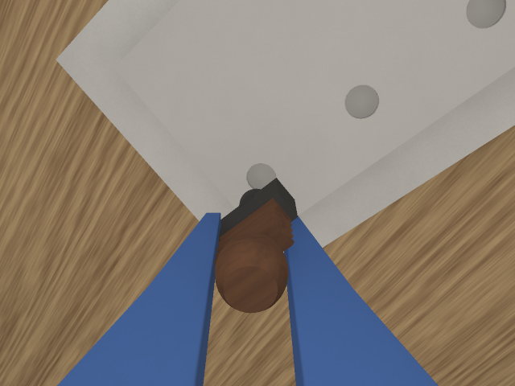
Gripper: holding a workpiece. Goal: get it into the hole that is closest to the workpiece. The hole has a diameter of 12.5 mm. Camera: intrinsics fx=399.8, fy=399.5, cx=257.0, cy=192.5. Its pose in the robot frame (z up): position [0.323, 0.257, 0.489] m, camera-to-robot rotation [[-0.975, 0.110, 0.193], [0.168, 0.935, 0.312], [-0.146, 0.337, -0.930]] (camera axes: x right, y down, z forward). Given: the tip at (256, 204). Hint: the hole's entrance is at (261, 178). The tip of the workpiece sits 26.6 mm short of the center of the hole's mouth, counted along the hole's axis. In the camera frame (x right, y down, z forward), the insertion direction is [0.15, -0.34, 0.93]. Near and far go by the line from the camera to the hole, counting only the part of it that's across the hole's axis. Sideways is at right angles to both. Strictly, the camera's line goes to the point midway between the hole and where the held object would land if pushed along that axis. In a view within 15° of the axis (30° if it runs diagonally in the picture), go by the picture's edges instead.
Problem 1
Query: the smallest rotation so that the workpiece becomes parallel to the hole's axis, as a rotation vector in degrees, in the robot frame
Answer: [1, 7, 0]
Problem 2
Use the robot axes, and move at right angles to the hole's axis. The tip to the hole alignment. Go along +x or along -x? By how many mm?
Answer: +x, 2 mm
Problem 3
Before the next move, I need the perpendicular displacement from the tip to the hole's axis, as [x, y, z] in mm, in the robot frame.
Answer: [1.7, -1.7, 0.0]
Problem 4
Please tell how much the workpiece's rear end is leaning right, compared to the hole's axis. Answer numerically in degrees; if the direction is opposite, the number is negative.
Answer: 6
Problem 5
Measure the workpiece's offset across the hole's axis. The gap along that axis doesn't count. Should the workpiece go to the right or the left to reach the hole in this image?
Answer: The left
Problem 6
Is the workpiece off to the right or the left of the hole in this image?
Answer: The right
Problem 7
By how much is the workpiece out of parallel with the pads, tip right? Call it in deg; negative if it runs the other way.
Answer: 2
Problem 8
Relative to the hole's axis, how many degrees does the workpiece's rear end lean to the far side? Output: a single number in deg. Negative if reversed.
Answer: -3
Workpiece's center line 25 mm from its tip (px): (254, 234)
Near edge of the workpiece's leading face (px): (262, 190)
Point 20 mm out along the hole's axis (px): (253, 194)
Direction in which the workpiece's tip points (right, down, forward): [0.02, -0.34, 0.94]
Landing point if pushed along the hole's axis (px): (265, 181)
